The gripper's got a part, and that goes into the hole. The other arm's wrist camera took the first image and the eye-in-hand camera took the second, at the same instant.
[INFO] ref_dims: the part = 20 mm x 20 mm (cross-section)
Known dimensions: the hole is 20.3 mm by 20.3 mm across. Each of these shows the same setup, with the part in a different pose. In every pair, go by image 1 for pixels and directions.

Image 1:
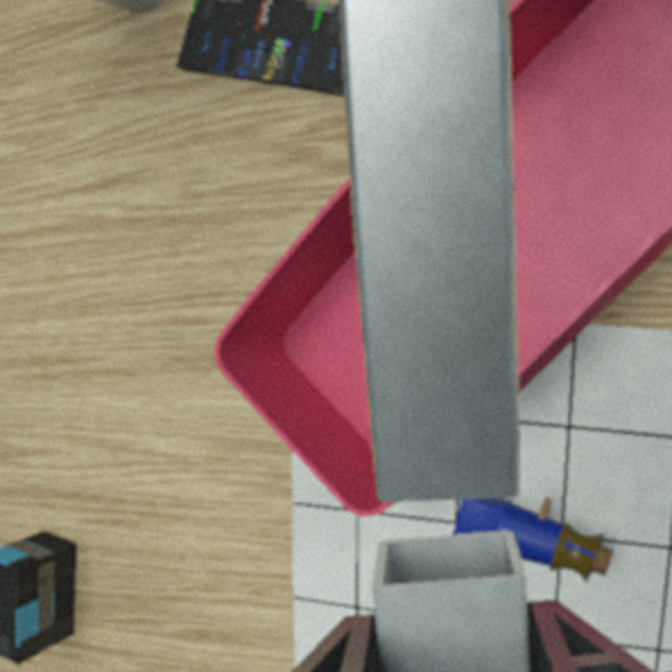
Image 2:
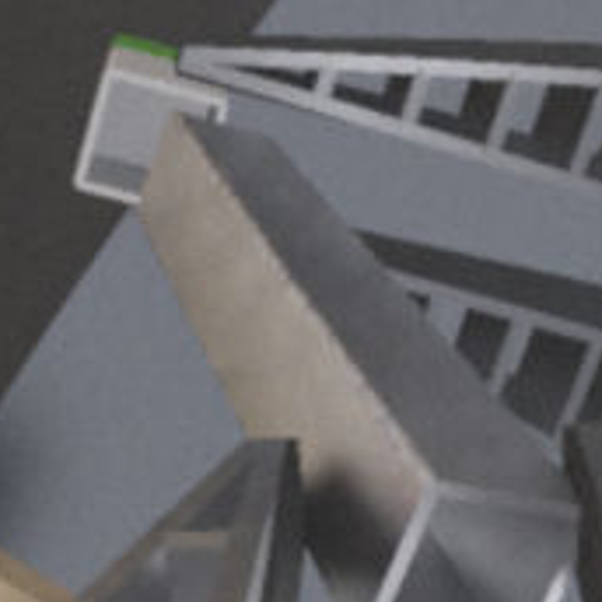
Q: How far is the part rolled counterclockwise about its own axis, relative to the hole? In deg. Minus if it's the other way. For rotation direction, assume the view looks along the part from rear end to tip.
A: -3

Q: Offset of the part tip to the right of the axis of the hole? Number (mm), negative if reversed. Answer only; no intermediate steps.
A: 1

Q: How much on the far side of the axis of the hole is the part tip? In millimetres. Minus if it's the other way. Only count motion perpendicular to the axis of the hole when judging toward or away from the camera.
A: -10

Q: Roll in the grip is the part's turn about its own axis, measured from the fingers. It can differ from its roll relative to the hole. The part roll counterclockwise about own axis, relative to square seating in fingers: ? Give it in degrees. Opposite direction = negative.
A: -26

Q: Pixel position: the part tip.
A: [450, 468]

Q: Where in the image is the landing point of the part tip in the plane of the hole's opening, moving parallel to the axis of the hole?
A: [458, 578]

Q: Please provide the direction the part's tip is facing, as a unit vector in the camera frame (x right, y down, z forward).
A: [0.03, 0.88, 0.47]

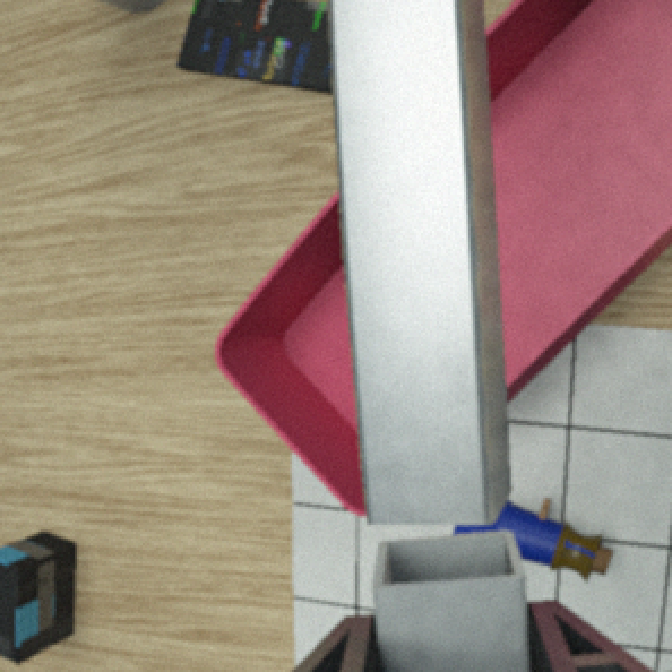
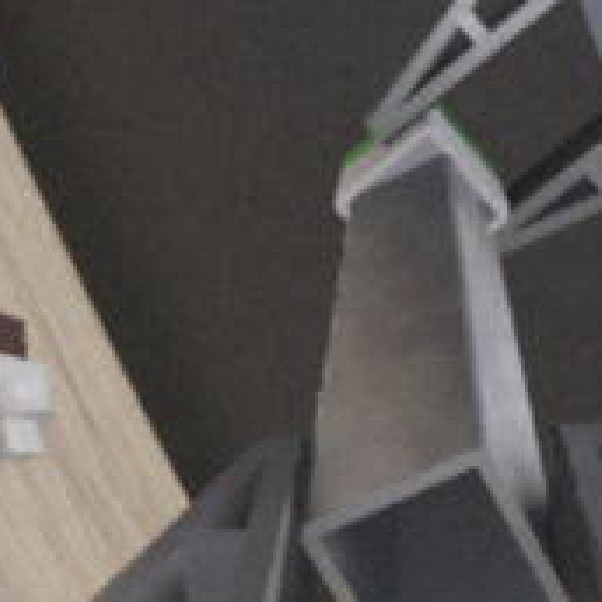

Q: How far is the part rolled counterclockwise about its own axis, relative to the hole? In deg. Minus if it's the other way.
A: -14

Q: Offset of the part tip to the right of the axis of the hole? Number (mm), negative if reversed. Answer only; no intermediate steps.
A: 0

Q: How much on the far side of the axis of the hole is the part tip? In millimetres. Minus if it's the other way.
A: 0

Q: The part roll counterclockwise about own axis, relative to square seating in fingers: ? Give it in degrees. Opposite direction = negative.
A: 24

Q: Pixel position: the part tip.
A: [442, 506]

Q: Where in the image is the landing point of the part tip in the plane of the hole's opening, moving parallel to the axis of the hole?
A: [446, 558]

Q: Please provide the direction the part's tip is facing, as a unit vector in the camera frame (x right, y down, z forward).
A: [0.06, 0.96, 0.28]

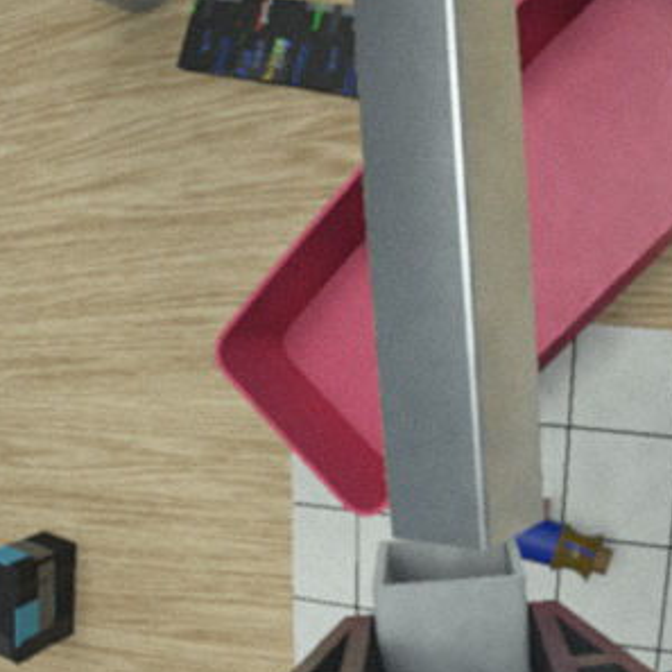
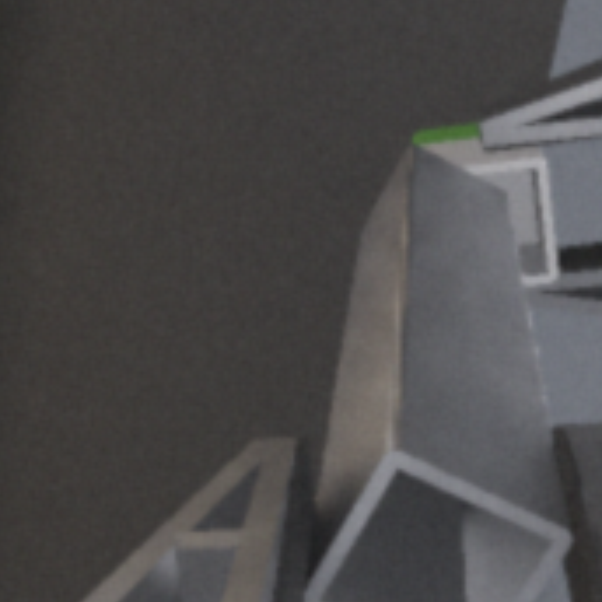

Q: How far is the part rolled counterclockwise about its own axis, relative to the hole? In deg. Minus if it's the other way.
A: -35

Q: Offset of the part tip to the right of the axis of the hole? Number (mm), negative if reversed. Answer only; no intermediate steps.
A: 4

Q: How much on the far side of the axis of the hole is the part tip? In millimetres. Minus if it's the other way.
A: 9

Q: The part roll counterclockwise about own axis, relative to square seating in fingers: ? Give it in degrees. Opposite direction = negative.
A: -31

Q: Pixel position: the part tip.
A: [469, 527]

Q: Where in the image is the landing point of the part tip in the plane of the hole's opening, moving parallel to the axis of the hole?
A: [469, 538]

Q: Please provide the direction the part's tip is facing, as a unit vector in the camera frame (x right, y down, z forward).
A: [0.06, 0.96, 0.26]

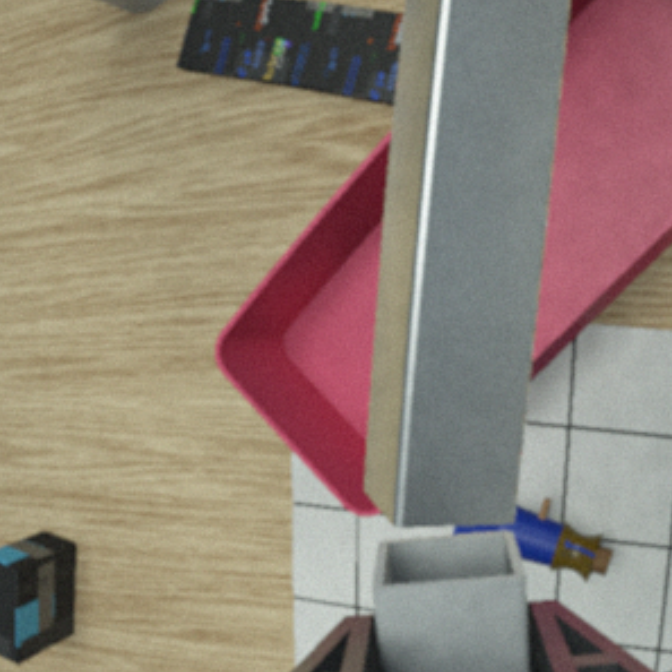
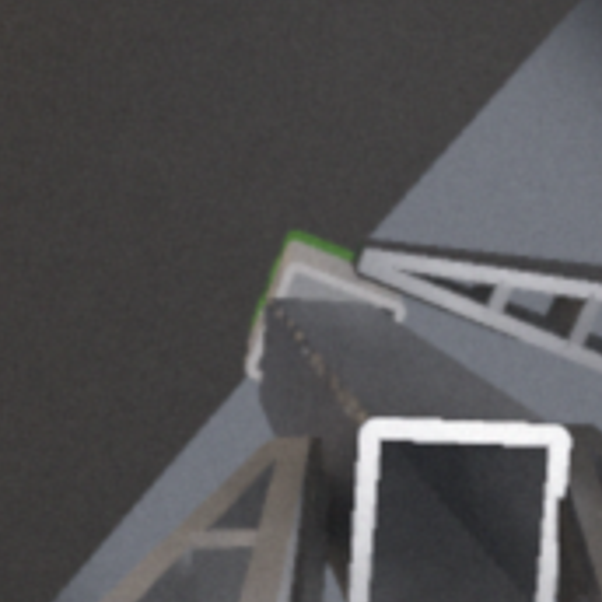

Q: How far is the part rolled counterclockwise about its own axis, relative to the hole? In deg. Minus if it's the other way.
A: 18

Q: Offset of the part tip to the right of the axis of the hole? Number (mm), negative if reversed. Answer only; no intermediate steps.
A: -1

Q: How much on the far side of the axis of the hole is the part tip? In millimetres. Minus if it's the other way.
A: 1

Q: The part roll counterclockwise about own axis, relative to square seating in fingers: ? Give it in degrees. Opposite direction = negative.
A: -7

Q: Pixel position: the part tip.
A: [436, 505]

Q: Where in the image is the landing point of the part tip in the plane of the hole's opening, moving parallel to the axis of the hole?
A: [440, 555]

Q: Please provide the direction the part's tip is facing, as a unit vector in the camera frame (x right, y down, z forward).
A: [-0.10, 0.95, 0.30]
